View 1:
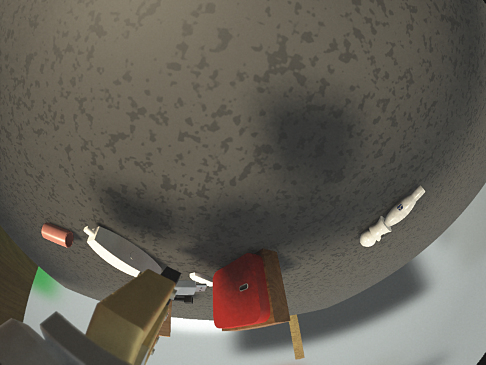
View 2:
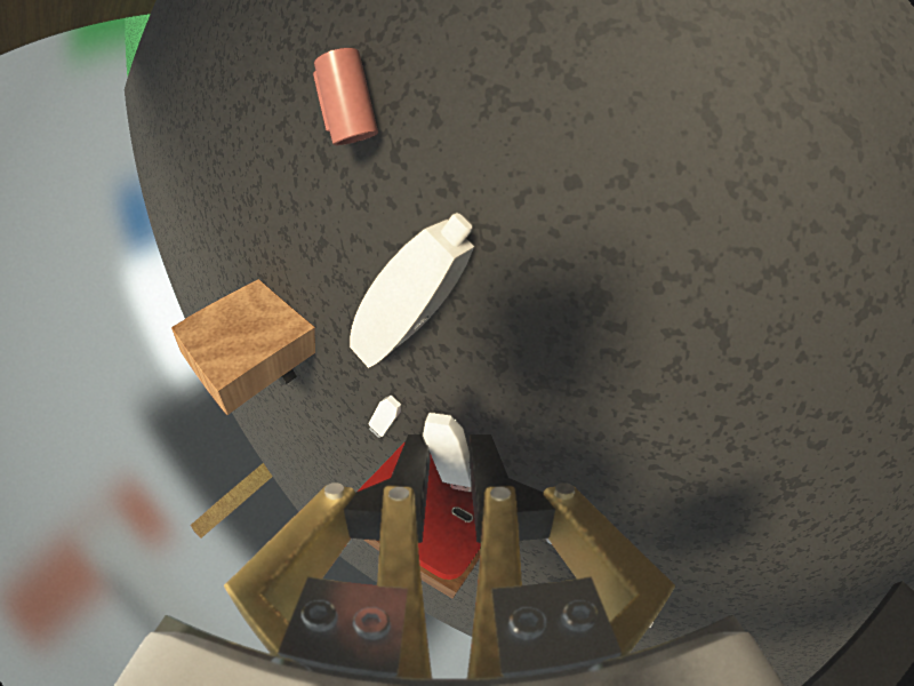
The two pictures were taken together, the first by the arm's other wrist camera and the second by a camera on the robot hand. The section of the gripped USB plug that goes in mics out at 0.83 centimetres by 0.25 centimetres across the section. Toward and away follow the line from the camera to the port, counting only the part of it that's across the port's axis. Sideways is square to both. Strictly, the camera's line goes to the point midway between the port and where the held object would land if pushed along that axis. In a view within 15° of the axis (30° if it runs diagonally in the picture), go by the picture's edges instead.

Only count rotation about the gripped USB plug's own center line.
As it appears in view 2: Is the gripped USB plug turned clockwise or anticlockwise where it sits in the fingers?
clockwise
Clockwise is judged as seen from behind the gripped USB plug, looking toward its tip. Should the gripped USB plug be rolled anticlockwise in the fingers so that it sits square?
yes
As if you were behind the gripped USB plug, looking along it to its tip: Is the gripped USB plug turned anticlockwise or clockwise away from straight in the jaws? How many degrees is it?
clockwise, 17.6°
